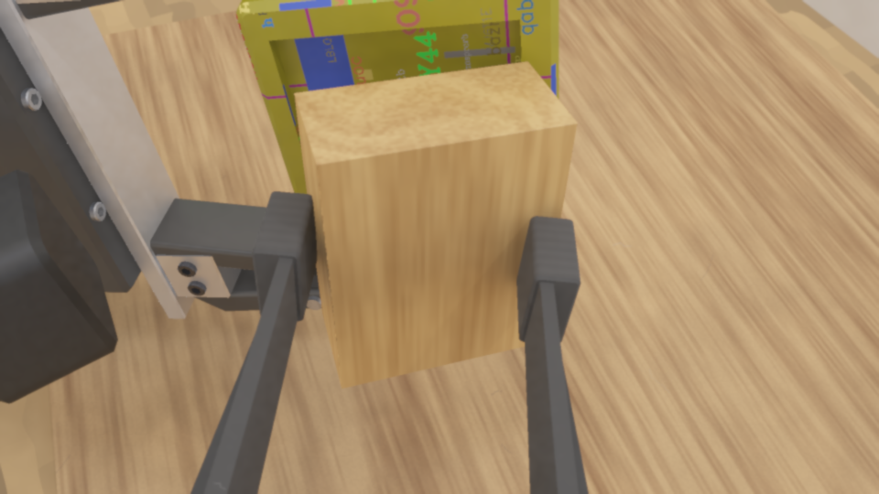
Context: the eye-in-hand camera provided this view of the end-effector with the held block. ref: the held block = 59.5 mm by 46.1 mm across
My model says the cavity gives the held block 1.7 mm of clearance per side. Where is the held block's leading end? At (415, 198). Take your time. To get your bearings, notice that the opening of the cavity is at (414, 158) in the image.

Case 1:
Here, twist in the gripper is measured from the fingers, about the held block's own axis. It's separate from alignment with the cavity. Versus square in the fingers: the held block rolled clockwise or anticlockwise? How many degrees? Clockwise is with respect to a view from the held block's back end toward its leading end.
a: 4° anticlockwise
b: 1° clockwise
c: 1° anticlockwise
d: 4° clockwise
a
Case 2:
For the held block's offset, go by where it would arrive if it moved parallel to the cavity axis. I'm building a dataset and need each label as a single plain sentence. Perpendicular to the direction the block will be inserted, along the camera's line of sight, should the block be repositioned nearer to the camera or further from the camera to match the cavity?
It should be repositioned nearer to the camera.
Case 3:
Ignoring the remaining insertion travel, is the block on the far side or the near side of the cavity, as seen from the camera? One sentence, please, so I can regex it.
It is on the far side.
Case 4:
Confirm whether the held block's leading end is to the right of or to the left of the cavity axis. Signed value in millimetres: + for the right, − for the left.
1.3
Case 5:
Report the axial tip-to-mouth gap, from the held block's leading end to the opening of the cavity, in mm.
9.7 mm
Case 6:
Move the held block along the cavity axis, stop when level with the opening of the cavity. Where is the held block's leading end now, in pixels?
(418, 170)
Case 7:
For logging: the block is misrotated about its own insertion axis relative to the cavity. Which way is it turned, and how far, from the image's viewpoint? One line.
clockwise 8 degrees
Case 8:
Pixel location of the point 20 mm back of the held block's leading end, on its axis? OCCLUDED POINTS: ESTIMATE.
(443, 259)
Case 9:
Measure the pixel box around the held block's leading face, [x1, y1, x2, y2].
[294, 61, 527, 312]
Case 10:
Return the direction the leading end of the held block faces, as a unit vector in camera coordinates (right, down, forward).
[-0.29, -0.65, 0.70]
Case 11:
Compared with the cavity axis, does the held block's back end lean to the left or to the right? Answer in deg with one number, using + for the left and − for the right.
-19
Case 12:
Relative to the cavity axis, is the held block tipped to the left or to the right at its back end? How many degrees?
Right, 19°
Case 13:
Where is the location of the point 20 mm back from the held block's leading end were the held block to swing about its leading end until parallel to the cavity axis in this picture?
(408, 265)
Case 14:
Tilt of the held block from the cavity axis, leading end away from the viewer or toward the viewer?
Away
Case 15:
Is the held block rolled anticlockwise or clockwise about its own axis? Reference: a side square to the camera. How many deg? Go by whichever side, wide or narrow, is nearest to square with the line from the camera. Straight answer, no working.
Clockwise, 19°
